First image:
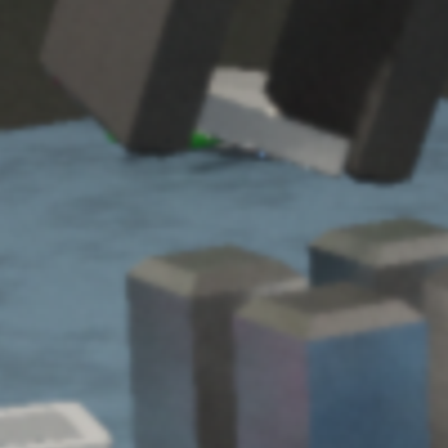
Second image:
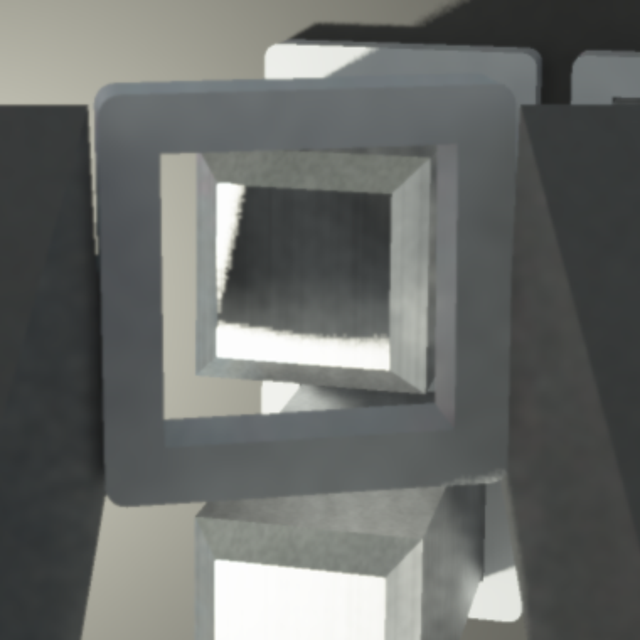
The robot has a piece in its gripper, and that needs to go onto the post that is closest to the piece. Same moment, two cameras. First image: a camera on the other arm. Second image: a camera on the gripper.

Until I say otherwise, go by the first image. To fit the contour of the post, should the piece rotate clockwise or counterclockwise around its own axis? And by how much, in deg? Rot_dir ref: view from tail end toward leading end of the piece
Clockwise, 1 degree
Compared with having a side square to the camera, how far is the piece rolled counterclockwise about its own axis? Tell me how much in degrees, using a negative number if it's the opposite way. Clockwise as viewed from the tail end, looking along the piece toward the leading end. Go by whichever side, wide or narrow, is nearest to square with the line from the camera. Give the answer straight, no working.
32
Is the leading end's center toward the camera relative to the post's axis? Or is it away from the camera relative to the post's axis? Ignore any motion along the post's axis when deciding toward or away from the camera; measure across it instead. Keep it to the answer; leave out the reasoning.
Away
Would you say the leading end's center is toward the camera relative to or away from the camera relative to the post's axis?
Away
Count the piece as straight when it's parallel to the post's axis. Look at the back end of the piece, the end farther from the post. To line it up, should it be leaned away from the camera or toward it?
Toward it
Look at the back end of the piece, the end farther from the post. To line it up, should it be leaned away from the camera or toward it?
Toward it
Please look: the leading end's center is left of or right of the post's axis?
Right
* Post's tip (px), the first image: [214, 258]
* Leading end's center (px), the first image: [216, 138]
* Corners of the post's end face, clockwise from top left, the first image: [148, 256], [232, 243], [281, 260], [196, 274]
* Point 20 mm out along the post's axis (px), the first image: [207, 83]
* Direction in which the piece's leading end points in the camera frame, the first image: [-0.32, 0.95, 0.07]
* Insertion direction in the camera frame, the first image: [0.02, 0.96, 0.28]
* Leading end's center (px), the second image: [297, 274]
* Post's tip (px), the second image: [303, 276]
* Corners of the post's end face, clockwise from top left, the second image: [217, 184], [392, 193], [388, 369], [216, 356]
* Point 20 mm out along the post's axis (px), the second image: [213, 364]
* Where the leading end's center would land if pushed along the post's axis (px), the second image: [346, 226]
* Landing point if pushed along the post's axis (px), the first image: [220, 250]
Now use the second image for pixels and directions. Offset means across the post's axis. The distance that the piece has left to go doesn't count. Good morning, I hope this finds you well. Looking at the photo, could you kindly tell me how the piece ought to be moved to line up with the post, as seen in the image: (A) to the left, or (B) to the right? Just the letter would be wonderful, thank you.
A
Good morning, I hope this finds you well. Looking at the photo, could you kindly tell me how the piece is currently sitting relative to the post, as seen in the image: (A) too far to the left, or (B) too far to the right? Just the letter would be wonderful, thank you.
B
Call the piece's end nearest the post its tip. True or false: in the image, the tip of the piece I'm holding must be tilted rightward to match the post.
True
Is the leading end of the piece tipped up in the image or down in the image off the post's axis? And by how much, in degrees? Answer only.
Up, 1 degree
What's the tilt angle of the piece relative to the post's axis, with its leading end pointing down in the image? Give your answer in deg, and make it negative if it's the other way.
-1
